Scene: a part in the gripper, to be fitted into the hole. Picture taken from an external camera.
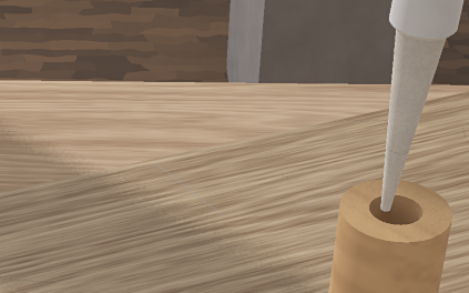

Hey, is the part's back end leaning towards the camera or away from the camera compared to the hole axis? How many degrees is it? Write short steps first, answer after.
If it were straight, the part would be seen about 57° from end-on
It's seen about 58° from end-on
Its back end leans 58 - 57 = 1° away from the camera, so its tip points towards the camera
Answer: away, 1°
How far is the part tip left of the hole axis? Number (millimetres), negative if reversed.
2.4
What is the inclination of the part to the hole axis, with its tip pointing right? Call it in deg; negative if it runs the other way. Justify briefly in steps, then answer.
Tip at (385, 208)
30 mm back along its center line: (409, 90)
If it were straight, that would be at (403, 91)
The difference has a component of 6.1 px right
At about 4.77 px/mm, that's 6.1 / 4.77 = 1.3 mm
Its back end leans asin(1.3 / 30) = 2° that way, so its tip points left
Answer: -2
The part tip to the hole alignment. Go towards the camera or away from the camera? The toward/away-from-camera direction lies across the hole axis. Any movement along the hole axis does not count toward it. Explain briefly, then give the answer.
Tip at (385, 208), hole at (395, 209)
Gap along the axis ≈ 6.2 mm
Pushed straight in, it lands at (381, 231)
Its miss has a component of 23.7 px towards the camera
Scale that way ≈ 2.42 px/mm
Offset = 23.7 / 2.42 = 9.8 mm
Answer: away
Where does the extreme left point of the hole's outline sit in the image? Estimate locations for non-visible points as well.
(369, 206)
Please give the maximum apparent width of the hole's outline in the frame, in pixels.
54 px
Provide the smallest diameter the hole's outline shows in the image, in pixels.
29 px
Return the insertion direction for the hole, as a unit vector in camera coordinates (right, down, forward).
[-0.02, 0.78, 0.63]
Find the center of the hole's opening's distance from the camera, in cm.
33.0 cm
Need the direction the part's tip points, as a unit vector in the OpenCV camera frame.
[-0.07, 0.78, 0.62]
